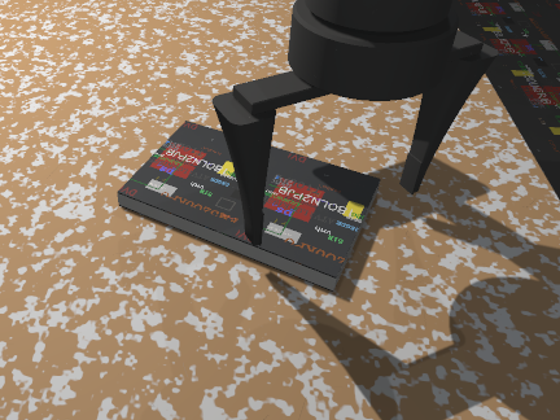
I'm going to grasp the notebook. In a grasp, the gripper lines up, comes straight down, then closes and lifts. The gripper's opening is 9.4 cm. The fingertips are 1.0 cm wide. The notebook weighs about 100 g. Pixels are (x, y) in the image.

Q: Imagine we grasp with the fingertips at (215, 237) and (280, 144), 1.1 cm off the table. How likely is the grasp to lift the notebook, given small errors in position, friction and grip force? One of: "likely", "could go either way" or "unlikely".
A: could go either way
